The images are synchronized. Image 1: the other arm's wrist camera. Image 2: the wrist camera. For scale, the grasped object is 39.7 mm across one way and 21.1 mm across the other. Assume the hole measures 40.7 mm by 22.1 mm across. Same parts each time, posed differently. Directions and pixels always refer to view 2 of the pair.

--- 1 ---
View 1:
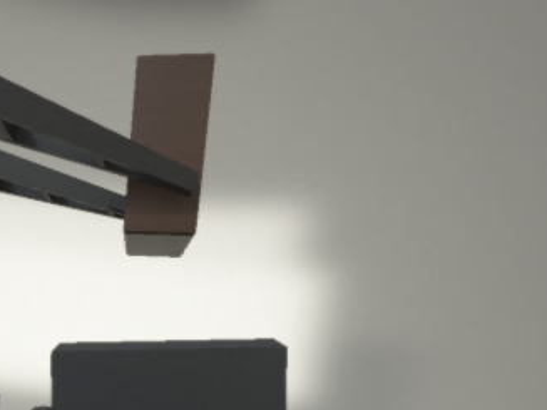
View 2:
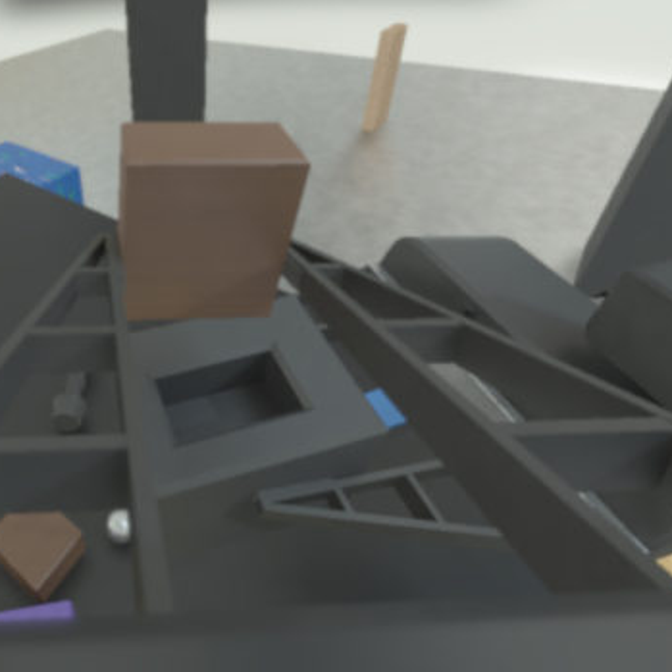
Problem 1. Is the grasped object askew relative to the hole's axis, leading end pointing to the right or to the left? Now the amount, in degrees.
2.9° left
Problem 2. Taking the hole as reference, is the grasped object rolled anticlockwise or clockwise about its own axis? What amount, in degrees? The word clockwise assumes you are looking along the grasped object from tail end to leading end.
11.1° clockwise
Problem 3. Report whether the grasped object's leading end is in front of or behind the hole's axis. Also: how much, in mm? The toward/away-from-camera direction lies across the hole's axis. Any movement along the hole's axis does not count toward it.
6.9 mm behind
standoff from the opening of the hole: 33.9 mm

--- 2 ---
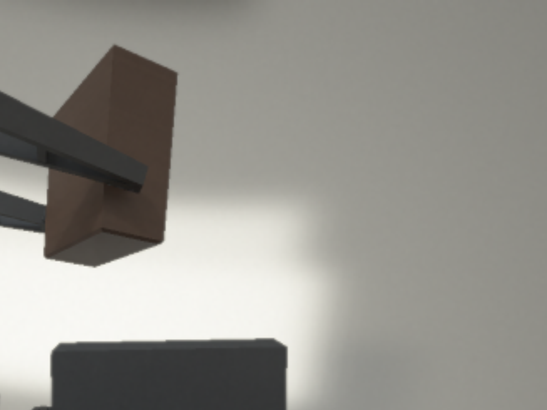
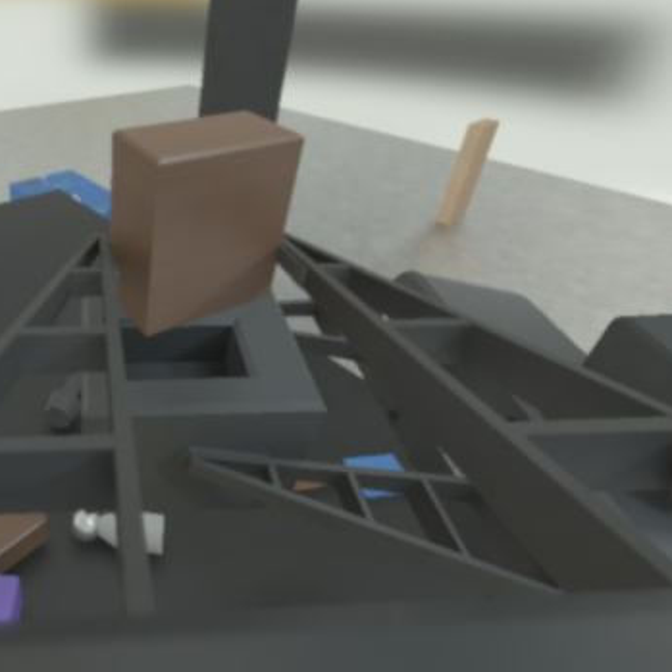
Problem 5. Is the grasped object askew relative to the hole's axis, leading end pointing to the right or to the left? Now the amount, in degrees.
0.7° right
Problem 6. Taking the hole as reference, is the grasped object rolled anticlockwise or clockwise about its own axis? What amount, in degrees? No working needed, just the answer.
23.6° anticlockwise
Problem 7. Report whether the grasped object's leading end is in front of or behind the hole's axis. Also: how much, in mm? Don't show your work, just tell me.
8.1 mm in front
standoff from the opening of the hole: 30.4 mm

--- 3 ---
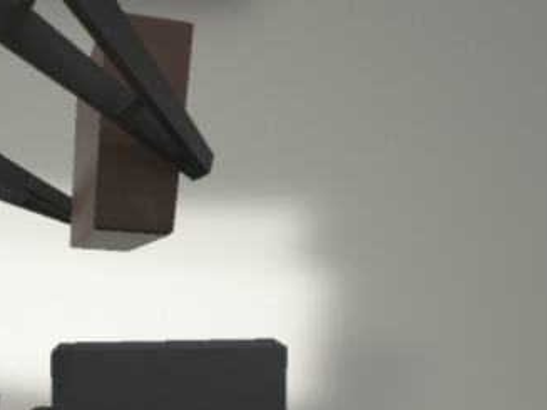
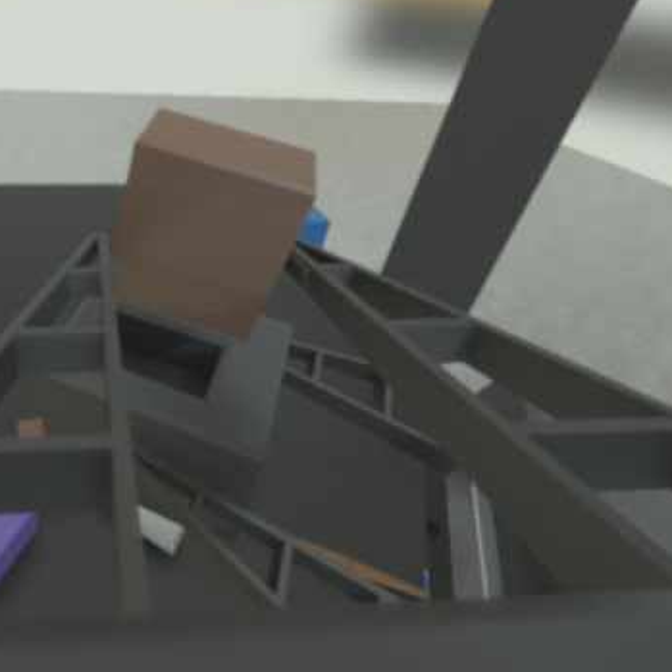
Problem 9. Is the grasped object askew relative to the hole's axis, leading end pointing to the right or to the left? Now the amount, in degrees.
8.9° left
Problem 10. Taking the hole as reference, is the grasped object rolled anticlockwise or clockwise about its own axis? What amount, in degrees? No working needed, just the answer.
6.1° anticlockwise
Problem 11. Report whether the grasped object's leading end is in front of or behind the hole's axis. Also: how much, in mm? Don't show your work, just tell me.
5.8 mm in front
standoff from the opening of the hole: 30.9 mm

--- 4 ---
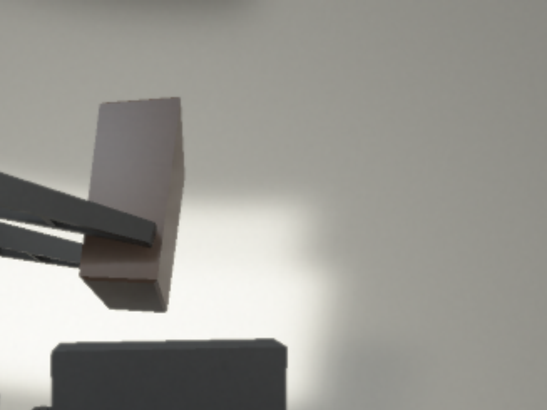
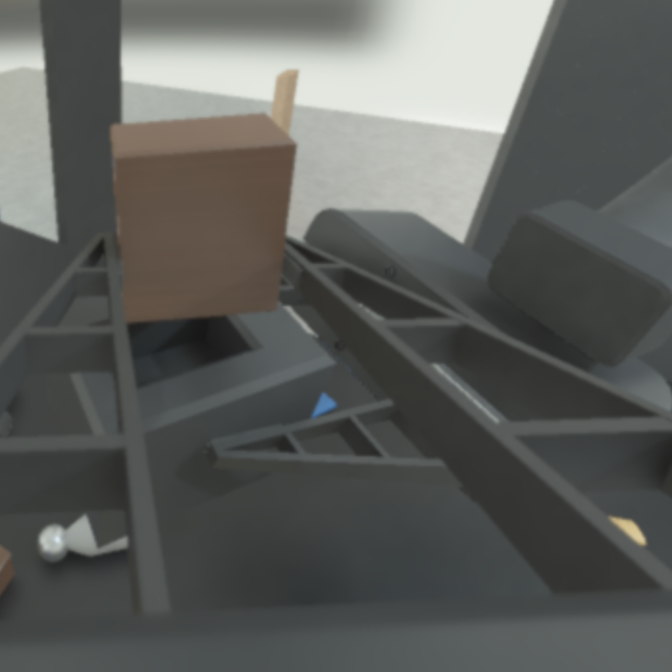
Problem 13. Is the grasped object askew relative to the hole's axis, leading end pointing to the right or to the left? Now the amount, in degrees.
6.7° right
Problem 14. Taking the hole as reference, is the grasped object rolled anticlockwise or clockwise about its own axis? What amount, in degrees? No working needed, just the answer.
19.3° clockwise
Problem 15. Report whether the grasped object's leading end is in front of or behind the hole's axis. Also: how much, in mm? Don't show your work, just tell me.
3.1 mm behind
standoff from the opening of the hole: 14.8 mm

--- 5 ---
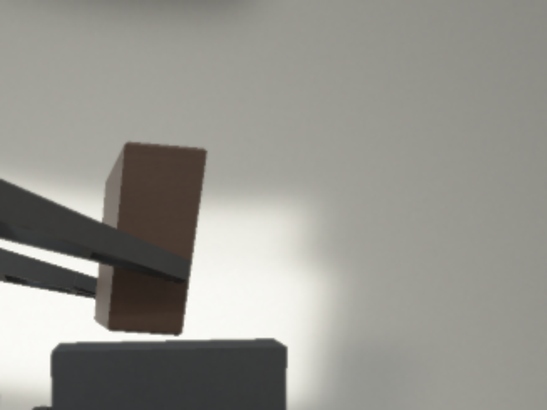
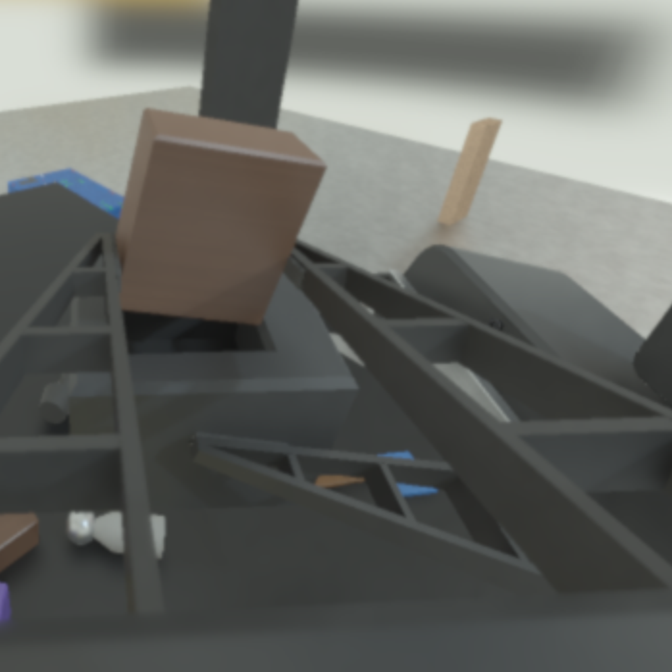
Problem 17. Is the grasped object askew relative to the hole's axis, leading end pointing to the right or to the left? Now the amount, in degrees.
8.3° left
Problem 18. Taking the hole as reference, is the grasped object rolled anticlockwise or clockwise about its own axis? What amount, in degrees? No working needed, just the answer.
0.0°
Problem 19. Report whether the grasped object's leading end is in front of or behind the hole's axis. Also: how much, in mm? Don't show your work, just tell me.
2.3 mm behind
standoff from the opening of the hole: 6.3 mm

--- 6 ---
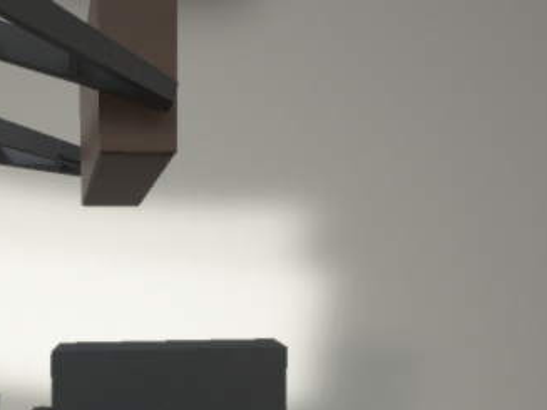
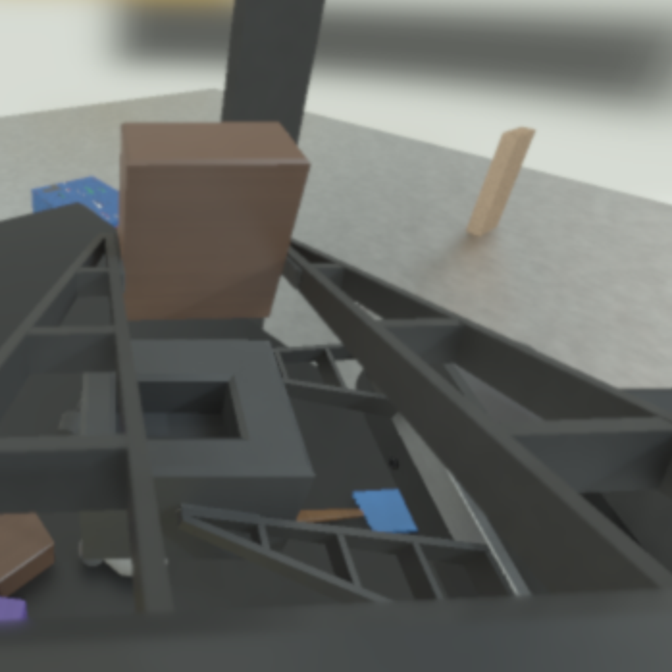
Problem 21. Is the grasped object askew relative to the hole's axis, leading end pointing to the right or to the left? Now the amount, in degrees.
0.7° left
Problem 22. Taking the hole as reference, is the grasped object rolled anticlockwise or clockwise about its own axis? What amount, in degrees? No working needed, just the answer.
2.7° anticlockwise
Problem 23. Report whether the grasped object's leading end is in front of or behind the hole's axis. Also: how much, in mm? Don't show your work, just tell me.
0.1 mm in front
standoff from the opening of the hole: 50.5 mm
